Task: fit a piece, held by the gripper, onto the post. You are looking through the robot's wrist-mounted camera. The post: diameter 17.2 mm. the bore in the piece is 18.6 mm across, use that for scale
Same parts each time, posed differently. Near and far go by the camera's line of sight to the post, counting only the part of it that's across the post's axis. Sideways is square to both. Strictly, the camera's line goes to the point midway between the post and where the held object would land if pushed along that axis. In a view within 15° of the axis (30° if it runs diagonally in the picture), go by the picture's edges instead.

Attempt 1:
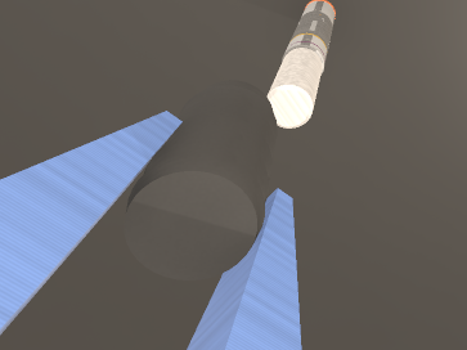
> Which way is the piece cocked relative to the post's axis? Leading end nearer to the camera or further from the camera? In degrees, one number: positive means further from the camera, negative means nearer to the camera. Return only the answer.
4
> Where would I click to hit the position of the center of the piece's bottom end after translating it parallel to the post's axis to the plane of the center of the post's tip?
x=252, y=81

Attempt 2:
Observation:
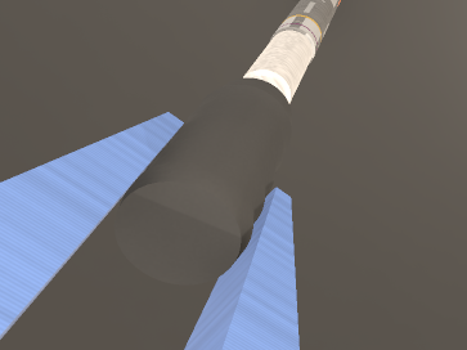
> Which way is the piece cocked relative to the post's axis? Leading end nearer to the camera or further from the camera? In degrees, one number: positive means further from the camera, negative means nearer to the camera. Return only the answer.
0
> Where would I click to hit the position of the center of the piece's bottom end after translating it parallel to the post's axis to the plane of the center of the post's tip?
x=263, y=96

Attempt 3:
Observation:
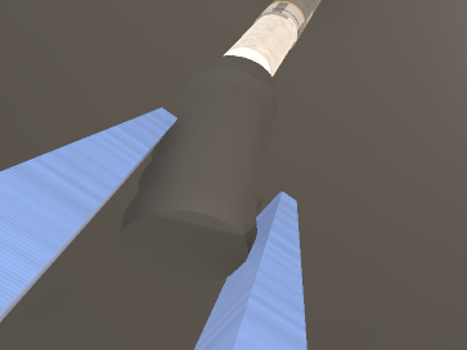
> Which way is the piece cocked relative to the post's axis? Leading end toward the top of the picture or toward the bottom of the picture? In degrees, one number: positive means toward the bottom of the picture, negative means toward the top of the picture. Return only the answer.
-16
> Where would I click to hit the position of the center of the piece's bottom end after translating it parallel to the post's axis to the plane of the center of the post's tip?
x=253, y=63

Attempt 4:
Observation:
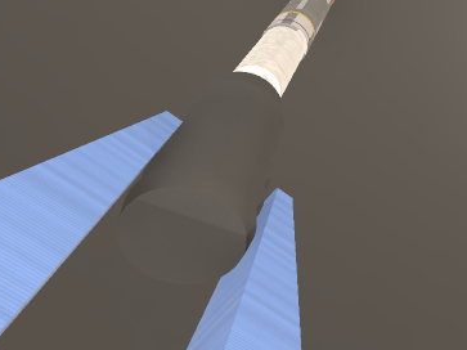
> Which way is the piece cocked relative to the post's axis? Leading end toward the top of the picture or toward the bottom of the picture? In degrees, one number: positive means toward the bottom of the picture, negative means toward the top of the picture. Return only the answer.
-3
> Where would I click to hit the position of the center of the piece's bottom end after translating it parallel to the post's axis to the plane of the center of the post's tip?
x=252, y=92

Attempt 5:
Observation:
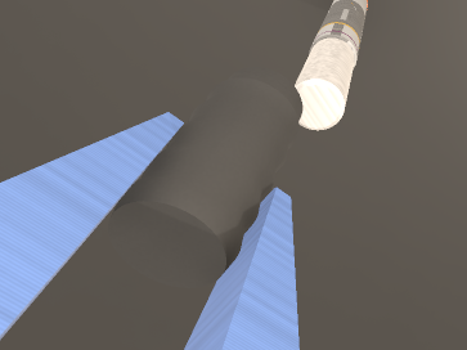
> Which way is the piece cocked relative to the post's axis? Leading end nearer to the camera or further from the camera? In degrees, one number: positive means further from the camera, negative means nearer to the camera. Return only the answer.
-13
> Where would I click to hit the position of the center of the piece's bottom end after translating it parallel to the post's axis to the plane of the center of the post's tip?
x=267, y=95

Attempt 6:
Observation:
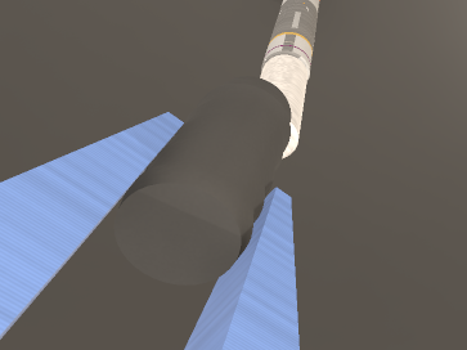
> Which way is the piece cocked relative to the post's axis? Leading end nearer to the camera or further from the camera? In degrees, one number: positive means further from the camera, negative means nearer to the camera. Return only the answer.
3
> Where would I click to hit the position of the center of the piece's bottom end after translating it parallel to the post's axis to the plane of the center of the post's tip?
x=252, y=109

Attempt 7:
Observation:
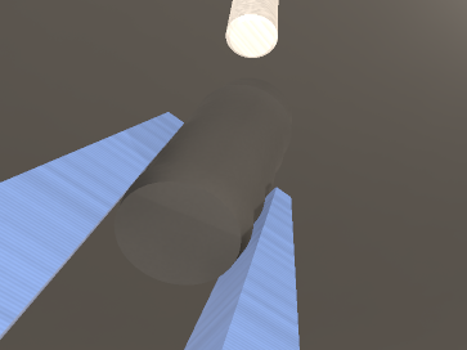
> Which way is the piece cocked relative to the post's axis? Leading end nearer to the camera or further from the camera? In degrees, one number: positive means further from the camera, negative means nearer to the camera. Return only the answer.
8
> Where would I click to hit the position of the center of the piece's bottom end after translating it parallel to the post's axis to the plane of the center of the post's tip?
x=256, y=58

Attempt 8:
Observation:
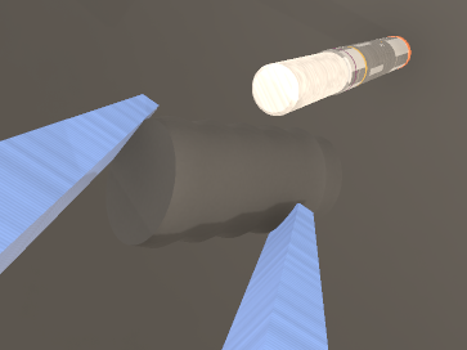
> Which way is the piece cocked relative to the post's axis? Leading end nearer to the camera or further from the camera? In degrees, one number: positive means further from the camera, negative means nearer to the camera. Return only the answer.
-9
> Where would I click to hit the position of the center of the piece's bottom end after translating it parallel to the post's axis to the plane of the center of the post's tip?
x=330, y=163
